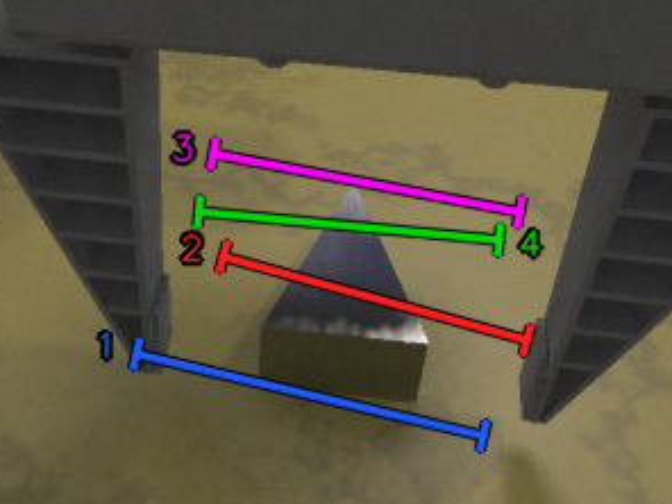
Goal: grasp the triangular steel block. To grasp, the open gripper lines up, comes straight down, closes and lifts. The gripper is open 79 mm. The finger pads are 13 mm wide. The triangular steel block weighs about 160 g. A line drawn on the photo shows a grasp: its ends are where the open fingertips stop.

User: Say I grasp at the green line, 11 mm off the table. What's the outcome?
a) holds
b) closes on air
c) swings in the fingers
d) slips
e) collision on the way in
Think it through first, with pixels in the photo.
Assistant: Open fingertips: (198, 211) and (499, 240)
Way in: clear.
The fingers overlap it by 9 mm from their tips.
Width at the pads: 8 mm
Once gripped, the pads press on it about 20° from head-on.
Weight: about 160 g
Center of mass: (344, 308), 30 mm horizontally from the middle of where it's gripped
The pads can hold that.
Answer: a
